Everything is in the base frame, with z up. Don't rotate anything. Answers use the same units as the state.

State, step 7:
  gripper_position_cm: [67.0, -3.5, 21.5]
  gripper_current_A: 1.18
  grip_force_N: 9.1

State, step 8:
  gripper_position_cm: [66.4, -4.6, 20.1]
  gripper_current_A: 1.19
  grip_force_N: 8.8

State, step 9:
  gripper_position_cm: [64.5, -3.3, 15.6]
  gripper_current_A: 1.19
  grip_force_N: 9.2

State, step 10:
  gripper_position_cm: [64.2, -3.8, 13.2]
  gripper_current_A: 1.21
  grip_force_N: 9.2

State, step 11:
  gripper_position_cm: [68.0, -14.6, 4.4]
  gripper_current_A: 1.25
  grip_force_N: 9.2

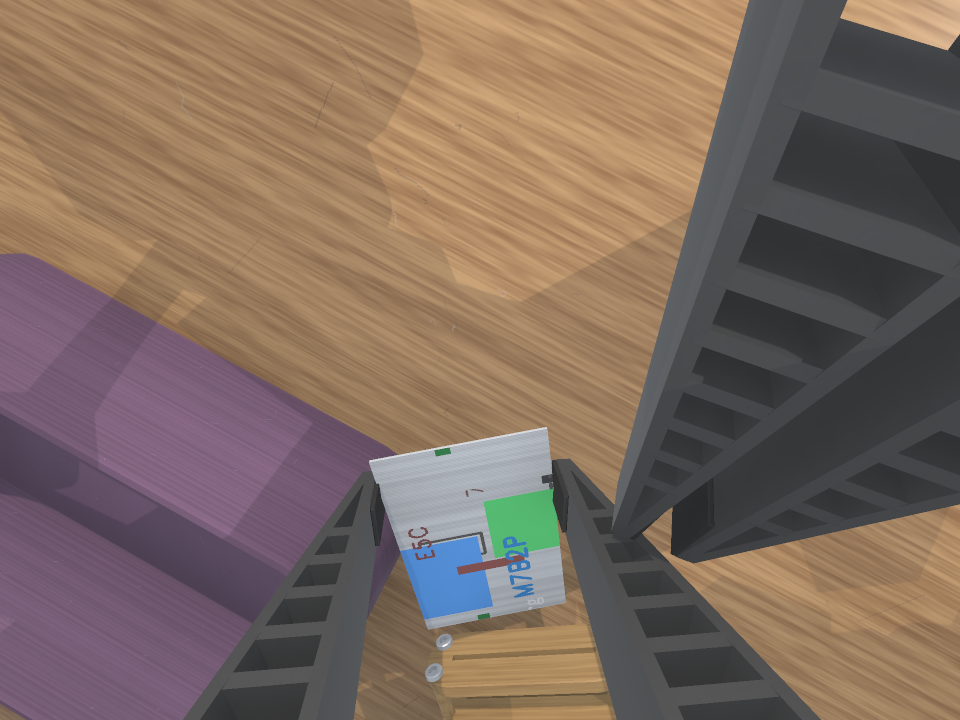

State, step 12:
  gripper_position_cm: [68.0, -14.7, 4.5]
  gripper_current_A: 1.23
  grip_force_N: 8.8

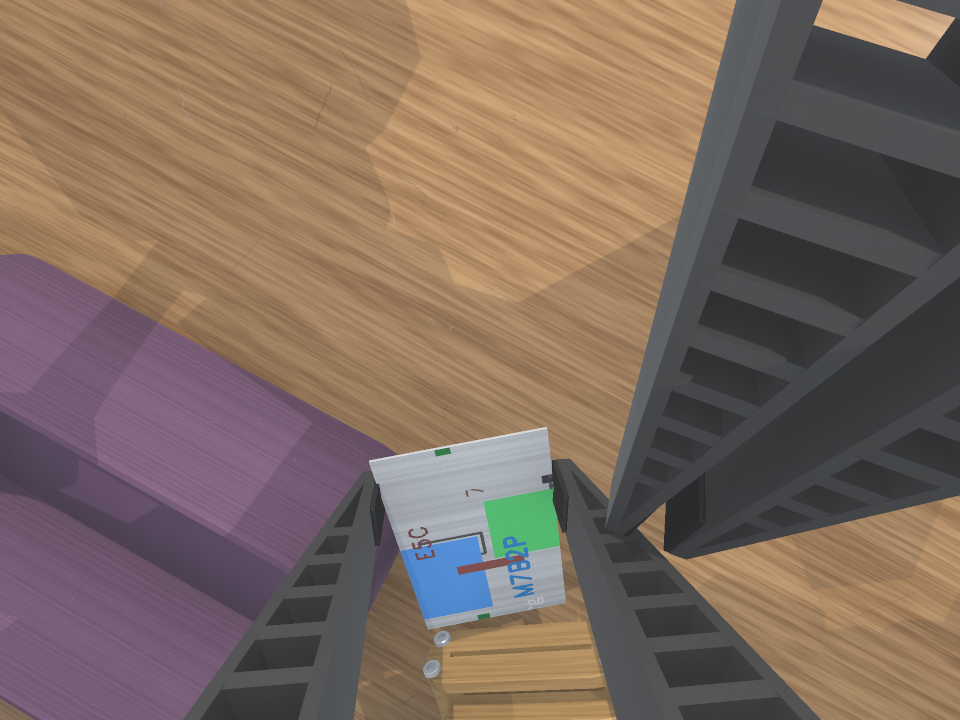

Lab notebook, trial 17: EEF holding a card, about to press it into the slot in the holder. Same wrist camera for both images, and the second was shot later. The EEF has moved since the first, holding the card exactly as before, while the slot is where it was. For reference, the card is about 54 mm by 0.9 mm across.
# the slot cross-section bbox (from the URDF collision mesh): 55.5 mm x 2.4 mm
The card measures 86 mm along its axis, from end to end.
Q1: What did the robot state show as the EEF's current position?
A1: [68.0, -14.7, 4.5]

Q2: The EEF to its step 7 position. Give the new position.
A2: [67.0, -3.5, 21.5]
